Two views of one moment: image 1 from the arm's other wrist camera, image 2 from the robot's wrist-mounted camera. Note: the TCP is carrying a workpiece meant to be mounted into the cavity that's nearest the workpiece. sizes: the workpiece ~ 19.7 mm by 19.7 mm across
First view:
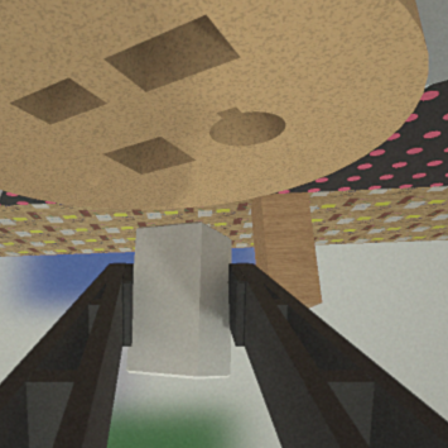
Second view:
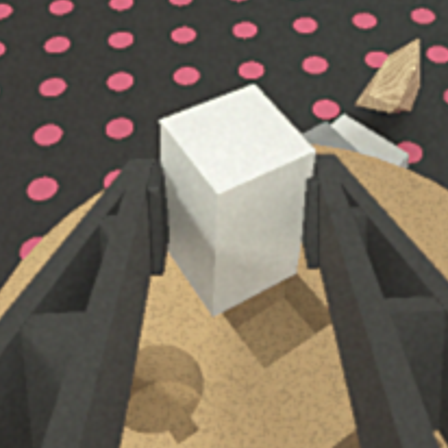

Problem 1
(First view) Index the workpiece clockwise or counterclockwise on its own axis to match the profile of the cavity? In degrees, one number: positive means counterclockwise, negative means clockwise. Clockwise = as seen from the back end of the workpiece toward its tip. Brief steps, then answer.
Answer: Across its tip, its midline runs from (157, 234) to (215, 229)
Matched to the cavity, that would run from (157, 235) to (215, 229)
So it's rolled about 2° clockwise
=> 2

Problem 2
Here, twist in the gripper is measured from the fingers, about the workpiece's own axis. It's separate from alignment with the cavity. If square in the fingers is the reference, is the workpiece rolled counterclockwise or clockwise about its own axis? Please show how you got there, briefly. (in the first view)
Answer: Across its tip, its midline runs from (157, 234) to (215, 229)
Square in the fingers, that would run from (152, 230) to (218, 234)
So it's rolled about 31° counterclockwise
=> counterclockwise

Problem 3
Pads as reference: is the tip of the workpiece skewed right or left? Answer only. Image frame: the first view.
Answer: right

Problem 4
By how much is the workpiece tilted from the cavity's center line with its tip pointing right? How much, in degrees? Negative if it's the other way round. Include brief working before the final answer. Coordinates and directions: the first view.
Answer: Tip at (185, 232)
30 mm back along its center line: (180, 344)
If it were straight, that would be at (190, 345)
The difference has a component of 9.1 px left
At about 3.85 px/mm, that's 9.1 / 3.85 = 2.4 mm
Its back end leans asin(2.4 / 30) = 5° that way, so its tip points right
=> 5

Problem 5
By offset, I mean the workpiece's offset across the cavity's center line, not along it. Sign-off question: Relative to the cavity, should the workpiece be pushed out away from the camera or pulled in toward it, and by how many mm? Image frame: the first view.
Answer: Out away from the camera, 2.4 mm

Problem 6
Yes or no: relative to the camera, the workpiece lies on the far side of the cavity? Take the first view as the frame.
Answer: No

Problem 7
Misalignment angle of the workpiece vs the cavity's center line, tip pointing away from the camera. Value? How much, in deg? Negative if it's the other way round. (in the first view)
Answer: -1

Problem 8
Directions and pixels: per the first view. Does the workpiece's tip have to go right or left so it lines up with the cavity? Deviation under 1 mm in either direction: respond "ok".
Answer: left

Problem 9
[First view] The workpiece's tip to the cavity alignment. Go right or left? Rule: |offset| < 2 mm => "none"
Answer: left
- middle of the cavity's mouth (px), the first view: (150, 157)
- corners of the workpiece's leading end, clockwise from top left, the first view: (139, 227), (200, 221), (229, 237), (172, 241)
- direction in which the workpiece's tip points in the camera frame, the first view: [0.06, -0.95, 0.31]
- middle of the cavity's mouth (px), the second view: (275, 310)
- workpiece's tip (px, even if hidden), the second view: (229, 261)
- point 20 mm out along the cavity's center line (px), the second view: (274, 259)
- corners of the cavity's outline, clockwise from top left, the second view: (213, 302), (284, 258), (338, 319), (264, 369)
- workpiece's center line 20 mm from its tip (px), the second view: (233, 197)
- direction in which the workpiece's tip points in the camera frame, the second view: [-0.09, 0.73, 0.68]
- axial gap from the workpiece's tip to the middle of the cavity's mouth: 24.1 mm
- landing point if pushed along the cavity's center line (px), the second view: (234, 323)
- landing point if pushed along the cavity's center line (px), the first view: (182, 153)
